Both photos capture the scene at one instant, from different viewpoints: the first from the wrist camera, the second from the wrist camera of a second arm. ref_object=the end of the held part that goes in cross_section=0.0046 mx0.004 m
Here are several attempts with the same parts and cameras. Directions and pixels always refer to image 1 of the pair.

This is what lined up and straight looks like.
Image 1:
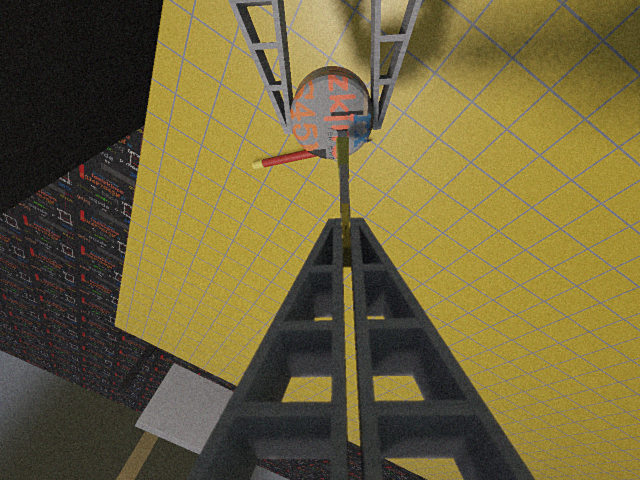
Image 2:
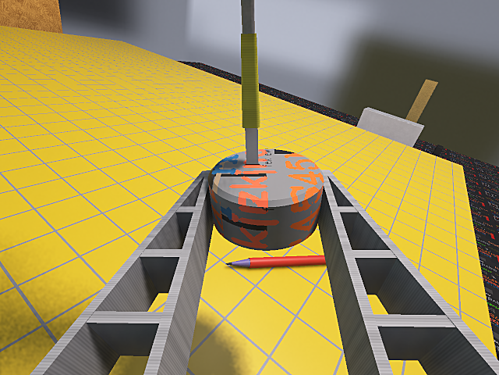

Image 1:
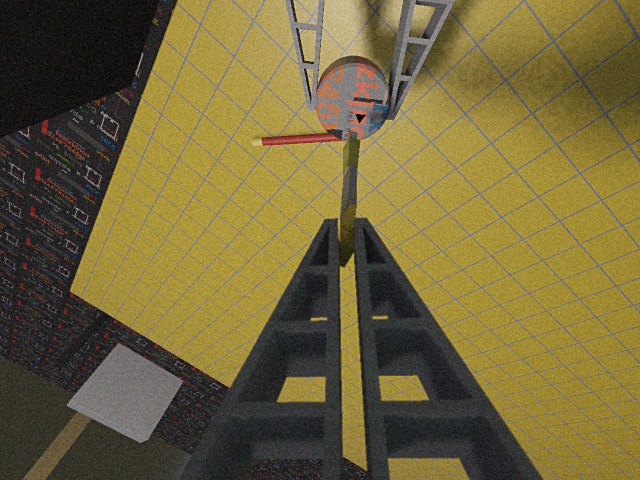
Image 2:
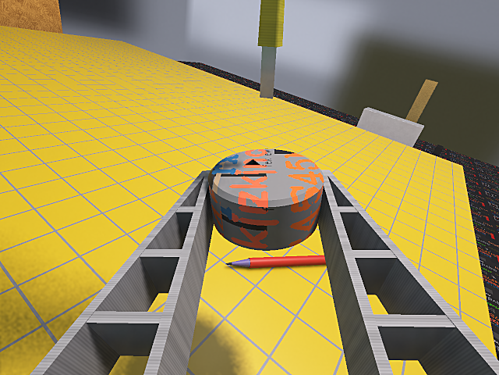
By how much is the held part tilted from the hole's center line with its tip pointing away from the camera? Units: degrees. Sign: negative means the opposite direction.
1
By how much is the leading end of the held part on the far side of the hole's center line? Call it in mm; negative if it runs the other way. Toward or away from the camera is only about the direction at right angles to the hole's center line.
-1.6

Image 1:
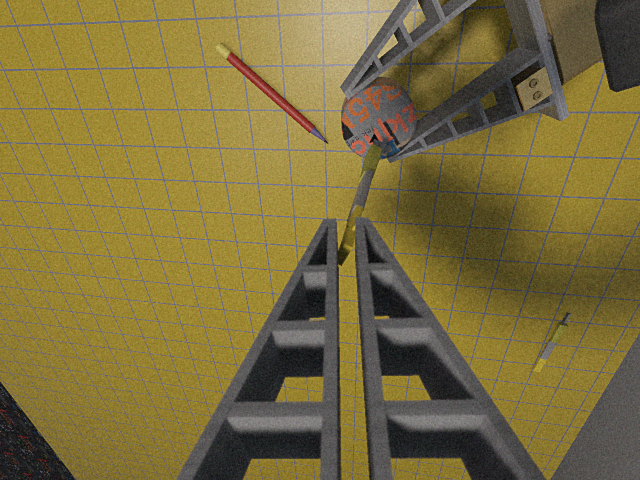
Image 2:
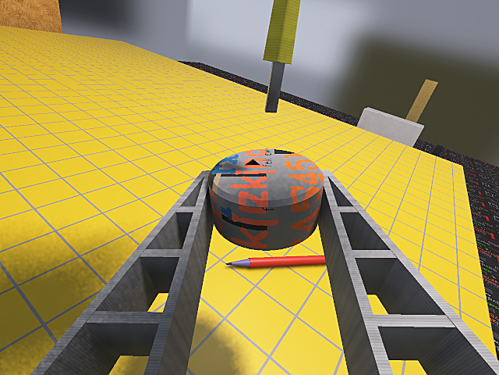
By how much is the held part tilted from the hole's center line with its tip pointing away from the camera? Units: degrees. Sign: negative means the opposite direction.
7
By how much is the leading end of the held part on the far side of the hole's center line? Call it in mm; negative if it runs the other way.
-6.8

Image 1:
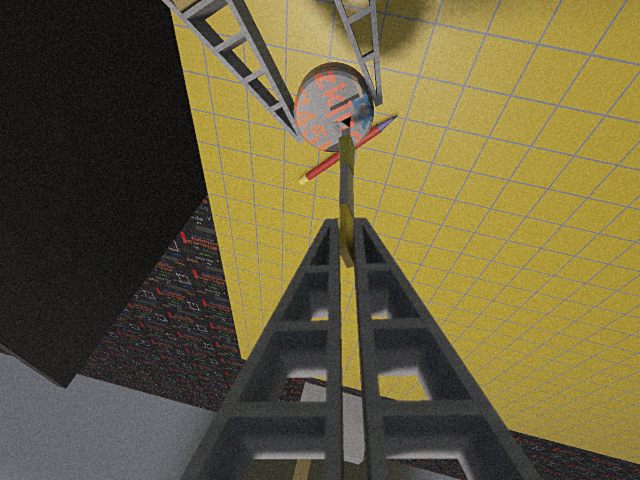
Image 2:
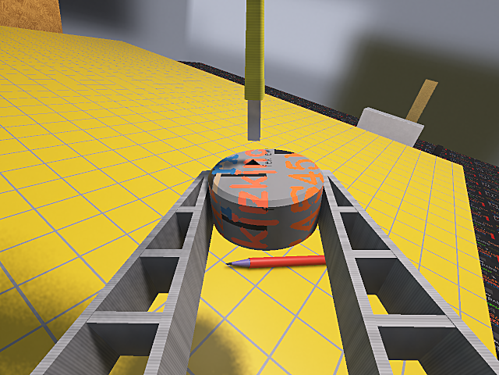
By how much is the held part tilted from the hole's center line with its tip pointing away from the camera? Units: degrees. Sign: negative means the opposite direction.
-1
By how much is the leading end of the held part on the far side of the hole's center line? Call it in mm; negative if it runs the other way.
1.1
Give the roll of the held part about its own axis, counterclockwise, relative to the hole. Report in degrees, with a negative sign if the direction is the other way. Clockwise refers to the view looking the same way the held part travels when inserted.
-5

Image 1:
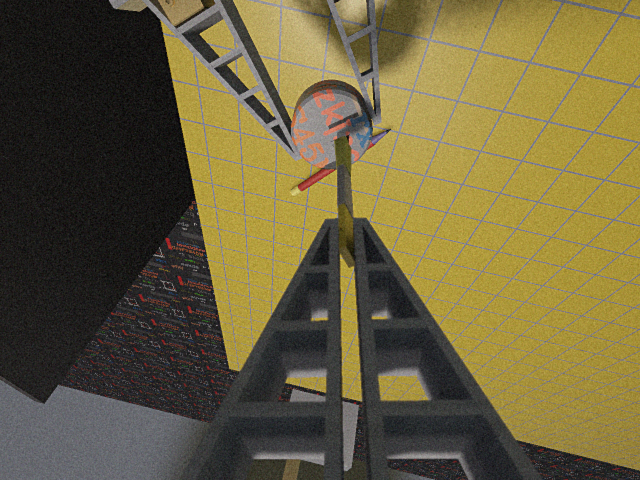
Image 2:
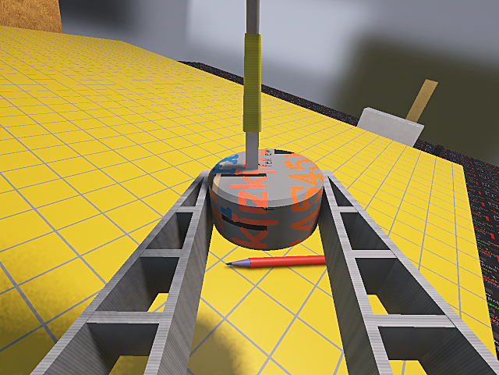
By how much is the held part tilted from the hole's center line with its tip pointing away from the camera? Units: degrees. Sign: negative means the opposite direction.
0
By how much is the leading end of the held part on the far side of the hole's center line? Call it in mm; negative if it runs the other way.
-4.1
